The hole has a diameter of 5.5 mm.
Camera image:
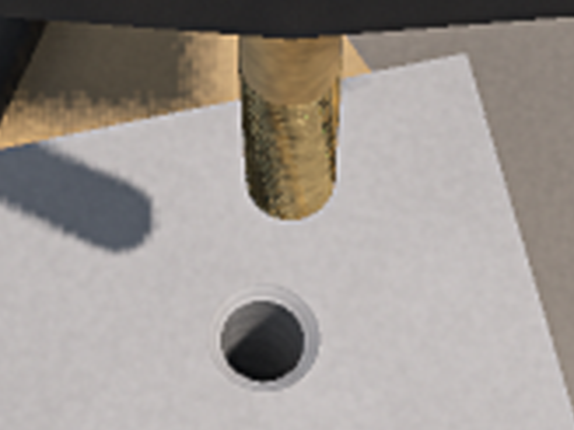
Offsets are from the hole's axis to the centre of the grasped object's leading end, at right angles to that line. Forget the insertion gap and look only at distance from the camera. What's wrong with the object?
Too far from the camera.
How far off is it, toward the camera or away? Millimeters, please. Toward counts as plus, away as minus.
-2.5 mm
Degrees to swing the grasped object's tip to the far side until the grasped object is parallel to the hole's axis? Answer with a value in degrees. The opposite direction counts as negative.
-1.5
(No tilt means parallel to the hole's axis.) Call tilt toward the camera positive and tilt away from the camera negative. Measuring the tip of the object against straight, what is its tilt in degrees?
-1.5°
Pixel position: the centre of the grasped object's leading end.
(290, 179)
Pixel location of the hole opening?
(263, 337)
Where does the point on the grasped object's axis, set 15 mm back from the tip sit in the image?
(290, 76)
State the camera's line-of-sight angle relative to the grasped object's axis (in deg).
19.4°
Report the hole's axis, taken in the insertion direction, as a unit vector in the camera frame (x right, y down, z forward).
[-0.09, 0.31, 0.95]
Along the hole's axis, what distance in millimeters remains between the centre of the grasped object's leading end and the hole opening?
22.6 mm
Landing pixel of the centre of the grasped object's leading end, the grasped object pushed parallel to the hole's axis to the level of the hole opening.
(260, 297)
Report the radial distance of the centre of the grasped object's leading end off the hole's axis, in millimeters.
2.6 mm
